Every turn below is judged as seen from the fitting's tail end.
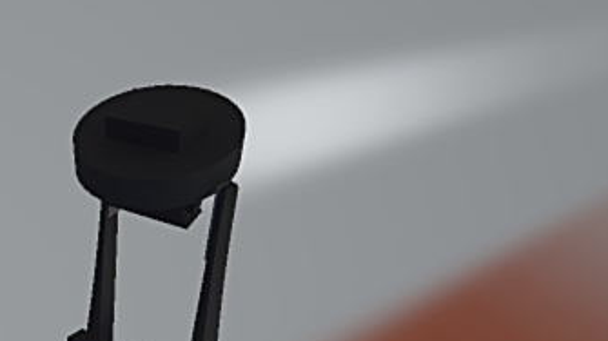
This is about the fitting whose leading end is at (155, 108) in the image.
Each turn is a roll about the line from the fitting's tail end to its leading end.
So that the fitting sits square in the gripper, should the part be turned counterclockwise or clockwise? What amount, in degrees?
counterclockwise, 13 degrees
